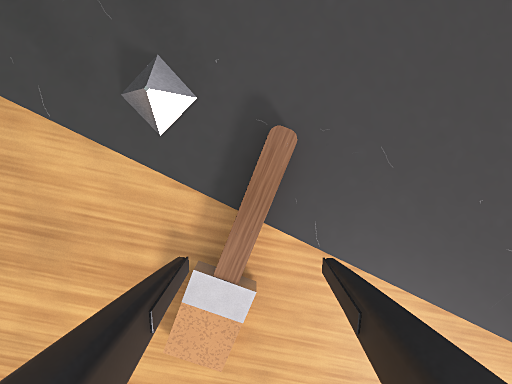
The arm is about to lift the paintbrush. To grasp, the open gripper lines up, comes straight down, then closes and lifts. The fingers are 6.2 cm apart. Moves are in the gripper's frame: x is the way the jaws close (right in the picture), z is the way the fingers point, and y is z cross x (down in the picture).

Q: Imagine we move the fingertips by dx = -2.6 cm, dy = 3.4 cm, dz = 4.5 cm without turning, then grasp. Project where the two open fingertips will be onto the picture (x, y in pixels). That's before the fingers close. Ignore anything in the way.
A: (174, 276) and (263, 277)

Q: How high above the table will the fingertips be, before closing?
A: 0.9 cm

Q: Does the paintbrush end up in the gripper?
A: Yes.

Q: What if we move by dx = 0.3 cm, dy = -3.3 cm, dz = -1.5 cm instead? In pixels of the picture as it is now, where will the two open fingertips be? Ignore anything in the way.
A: (180, 200) and (347, 201)

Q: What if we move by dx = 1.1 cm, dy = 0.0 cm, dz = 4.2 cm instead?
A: (225, 232) and (319, 232)
